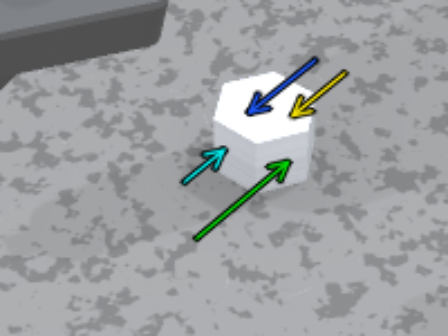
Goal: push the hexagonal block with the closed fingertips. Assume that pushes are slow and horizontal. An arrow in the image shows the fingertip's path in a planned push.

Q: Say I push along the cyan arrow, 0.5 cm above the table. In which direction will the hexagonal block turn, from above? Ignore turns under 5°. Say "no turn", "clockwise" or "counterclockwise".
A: clockwise

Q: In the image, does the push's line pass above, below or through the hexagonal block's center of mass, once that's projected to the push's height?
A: Above it

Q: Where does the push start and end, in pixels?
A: From [184, 182] to [223, 150]
